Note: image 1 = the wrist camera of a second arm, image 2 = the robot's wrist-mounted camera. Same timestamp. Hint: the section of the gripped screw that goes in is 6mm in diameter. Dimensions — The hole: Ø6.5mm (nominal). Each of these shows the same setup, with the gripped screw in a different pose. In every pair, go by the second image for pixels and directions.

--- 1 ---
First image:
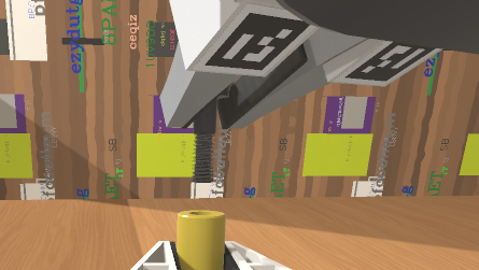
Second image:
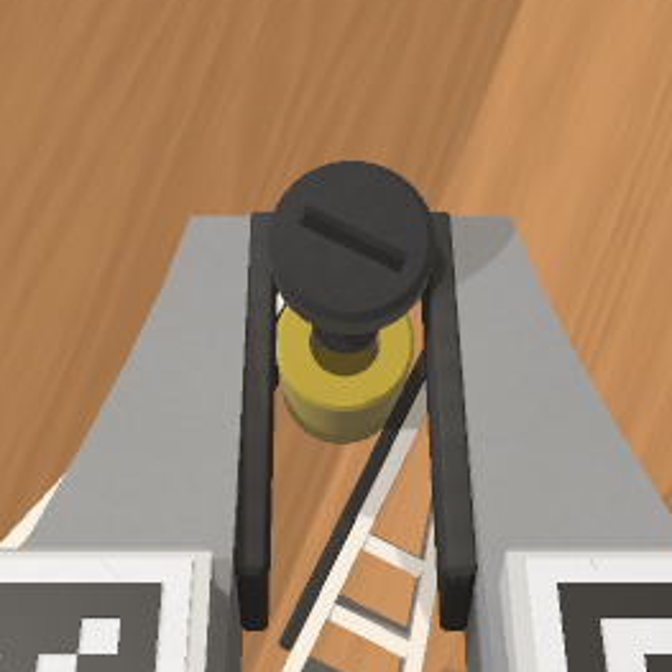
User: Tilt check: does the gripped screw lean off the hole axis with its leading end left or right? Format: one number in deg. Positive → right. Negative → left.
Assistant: 0
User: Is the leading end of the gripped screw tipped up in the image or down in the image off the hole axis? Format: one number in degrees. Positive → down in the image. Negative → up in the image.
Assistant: 0
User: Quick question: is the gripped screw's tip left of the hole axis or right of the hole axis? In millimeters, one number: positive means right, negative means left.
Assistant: 0.0
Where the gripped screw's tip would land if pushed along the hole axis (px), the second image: (344, 341)

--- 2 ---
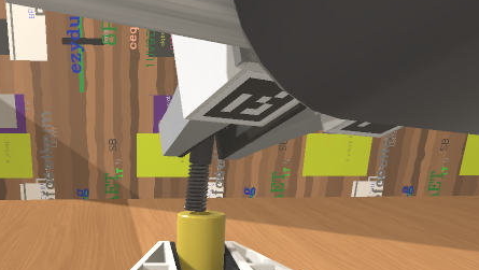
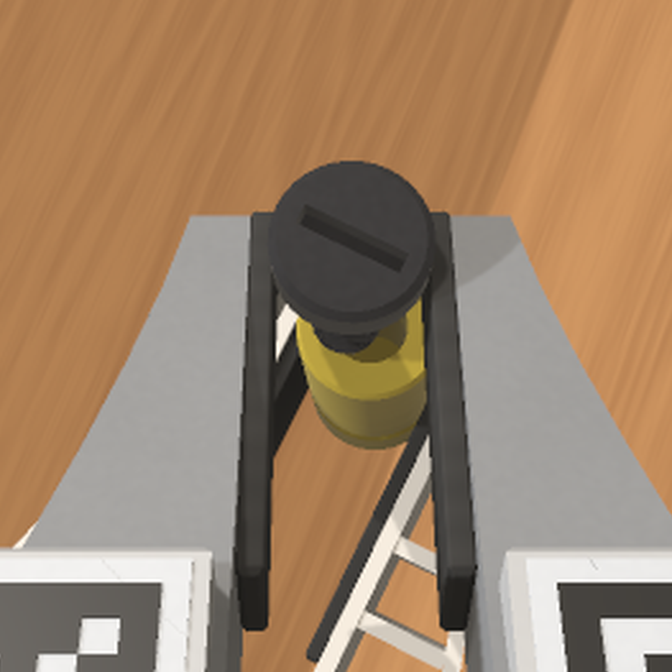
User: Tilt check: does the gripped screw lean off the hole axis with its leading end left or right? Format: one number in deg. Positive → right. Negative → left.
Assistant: -3
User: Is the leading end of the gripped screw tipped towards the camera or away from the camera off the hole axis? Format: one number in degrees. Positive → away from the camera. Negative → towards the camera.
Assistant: 4
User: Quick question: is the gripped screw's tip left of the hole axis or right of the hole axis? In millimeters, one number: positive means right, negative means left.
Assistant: -1.9
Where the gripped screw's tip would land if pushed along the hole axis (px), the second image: (346, 324)

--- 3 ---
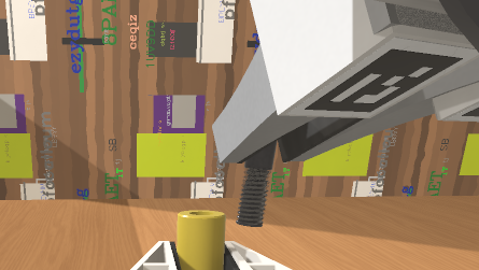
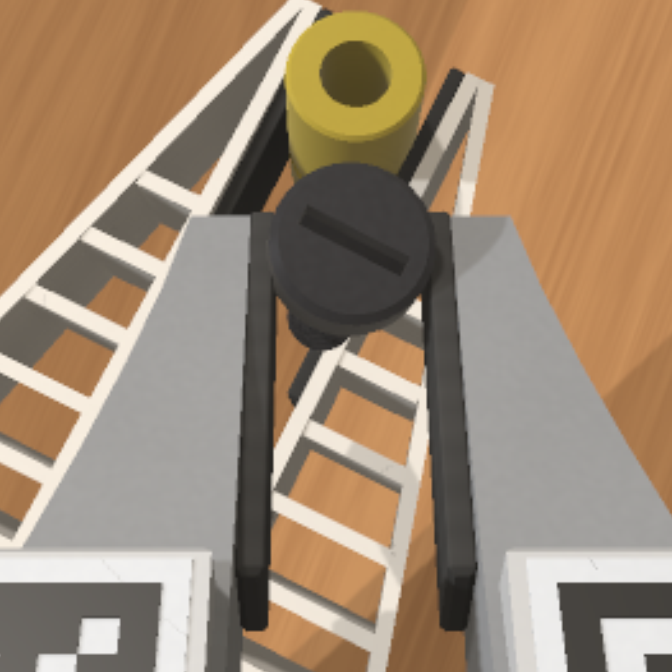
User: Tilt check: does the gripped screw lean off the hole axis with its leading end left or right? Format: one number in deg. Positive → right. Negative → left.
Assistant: -5
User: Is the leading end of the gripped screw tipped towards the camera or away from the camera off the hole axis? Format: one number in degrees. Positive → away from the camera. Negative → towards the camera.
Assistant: 2
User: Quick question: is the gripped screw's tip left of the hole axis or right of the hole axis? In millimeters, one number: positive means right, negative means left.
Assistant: -2.2
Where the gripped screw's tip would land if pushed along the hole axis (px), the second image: (321, 320)

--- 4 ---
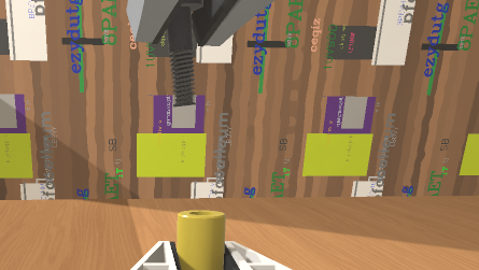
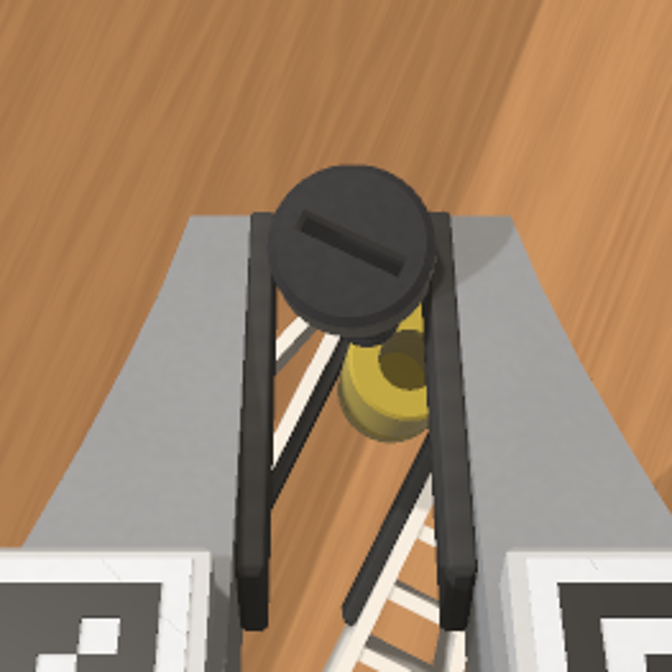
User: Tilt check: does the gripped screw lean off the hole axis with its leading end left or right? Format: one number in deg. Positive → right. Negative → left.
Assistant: 7
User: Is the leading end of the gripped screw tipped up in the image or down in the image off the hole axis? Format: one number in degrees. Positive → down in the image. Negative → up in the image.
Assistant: 0
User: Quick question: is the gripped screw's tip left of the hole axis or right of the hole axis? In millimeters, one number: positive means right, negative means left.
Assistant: -6.4
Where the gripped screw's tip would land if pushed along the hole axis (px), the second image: (348, 364)

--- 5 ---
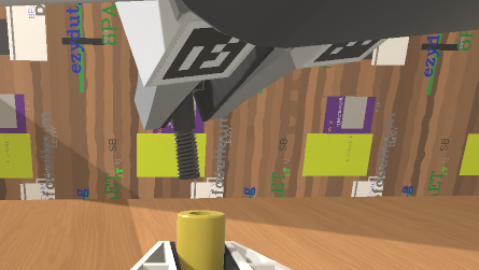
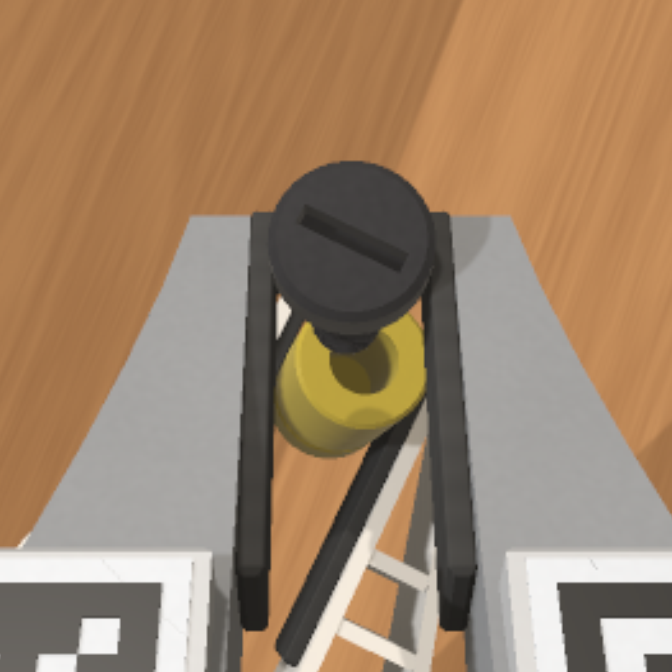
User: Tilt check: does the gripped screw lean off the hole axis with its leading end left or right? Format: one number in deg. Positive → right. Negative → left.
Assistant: 8
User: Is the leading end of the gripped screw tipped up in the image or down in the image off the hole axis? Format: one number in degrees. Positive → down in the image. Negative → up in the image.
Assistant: 0
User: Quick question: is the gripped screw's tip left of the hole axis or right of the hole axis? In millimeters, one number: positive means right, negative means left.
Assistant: -3.2
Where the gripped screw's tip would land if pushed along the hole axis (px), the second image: (329, 343)

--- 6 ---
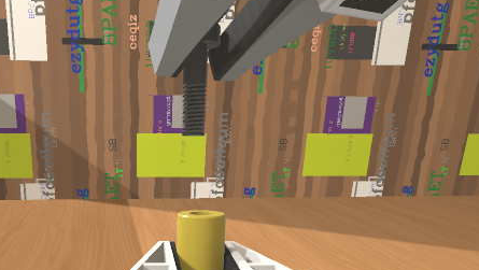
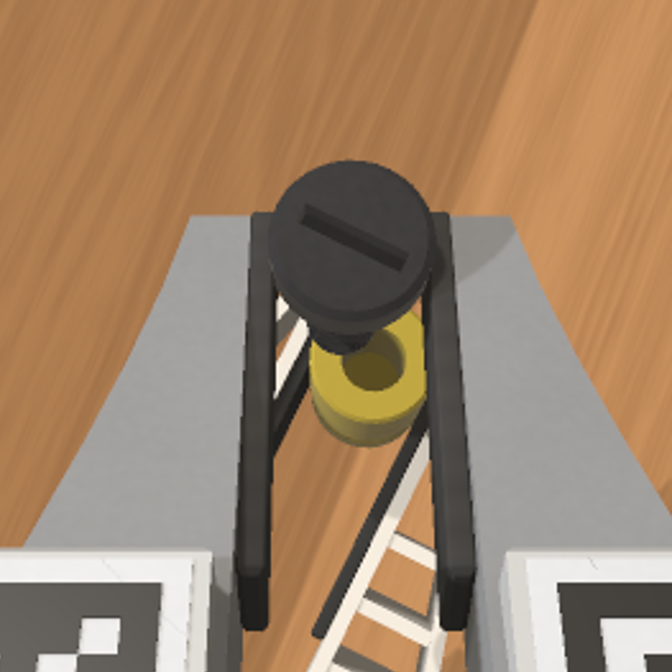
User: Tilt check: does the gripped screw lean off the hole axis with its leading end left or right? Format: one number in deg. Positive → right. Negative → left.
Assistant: -1
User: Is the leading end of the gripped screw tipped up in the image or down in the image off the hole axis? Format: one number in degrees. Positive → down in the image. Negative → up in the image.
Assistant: 2
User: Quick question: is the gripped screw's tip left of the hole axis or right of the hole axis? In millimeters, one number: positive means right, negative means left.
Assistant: -3.5
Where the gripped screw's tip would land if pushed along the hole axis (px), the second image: (338, 361)
